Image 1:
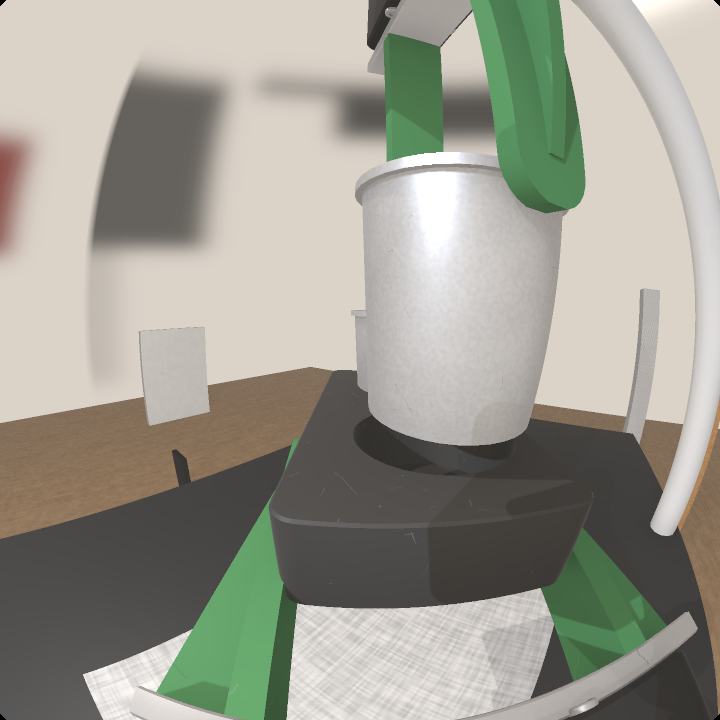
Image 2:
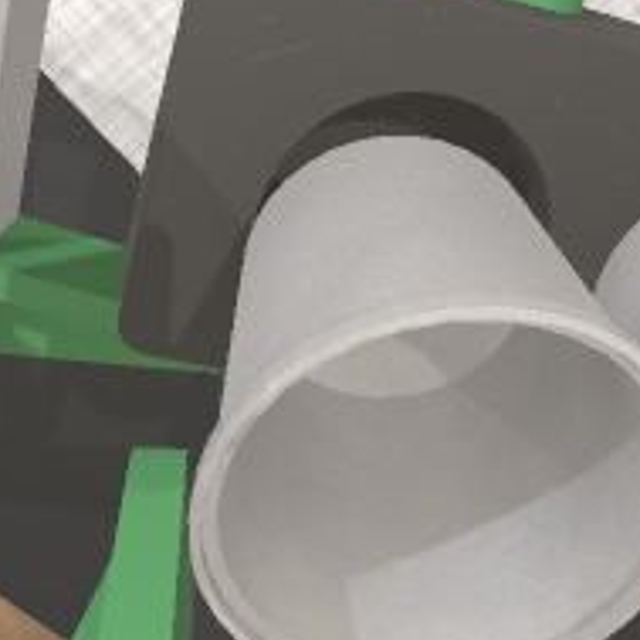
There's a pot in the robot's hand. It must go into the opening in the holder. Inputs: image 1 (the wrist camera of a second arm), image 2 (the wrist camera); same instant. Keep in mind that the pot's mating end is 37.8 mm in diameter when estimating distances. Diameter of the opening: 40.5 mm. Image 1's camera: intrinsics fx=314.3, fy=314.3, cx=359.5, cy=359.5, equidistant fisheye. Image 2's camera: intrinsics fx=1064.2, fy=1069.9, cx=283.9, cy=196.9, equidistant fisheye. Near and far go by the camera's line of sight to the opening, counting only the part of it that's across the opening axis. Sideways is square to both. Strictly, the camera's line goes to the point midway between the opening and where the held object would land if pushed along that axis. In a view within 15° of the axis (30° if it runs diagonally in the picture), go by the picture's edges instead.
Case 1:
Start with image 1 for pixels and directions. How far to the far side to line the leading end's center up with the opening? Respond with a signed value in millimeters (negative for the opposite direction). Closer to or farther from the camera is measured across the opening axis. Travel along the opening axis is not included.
+2

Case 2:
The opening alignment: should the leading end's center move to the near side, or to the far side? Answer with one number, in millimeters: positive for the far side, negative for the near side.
+2

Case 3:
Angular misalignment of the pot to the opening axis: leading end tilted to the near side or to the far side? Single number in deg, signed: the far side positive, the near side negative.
+3.0

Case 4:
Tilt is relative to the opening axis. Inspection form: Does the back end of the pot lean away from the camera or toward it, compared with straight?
The back end leans 3.0° toward the camera.

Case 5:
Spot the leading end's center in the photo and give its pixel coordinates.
(449, 407)

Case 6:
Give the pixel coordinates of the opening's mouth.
(434, 434)

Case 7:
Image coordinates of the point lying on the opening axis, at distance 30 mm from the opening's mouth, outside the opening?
(444, 310)

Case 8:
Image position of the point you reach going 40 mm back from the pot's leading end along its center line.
(462, 230)

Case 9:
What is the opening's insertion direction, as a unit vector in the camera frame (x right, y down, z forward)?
[-0.02, 0.99, 0.17]

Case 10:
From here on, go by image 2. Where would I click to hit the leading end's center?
(392, 276)

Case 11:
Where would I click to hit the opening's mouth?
(405, 237)

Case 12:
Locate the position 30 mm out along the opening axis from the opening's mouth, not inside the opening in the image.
(456, 361)

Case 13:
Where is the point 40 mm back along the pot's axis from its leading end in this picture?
(440, 478)

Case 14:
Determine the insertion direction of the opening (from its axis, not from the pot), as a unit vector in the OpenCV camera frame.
[-0.09, -0.42, 0.91]

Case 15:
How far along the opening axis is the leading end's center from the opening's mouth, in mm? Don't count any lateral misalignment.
8 mm

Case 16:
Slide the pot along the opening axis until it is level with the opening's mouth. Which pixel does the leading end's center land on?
(381, 247)

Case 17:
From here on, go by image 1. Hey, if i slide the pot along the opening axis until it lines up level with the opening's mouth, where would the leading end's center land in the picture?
(445, 438)
